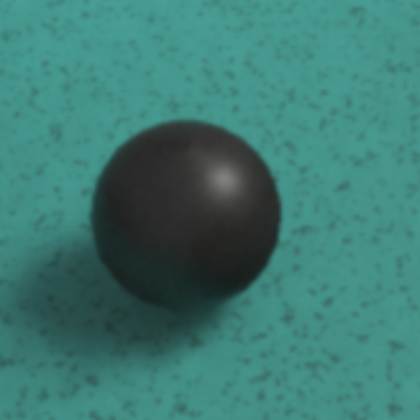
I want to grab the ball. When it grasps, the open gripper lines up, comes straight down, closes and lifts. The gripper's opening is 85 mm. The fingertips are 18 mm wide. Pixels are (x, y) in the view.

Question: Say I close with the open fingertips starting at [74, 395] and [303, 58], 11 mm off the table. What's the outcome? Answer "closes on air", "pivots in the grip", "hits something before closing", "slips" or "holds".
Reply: holds
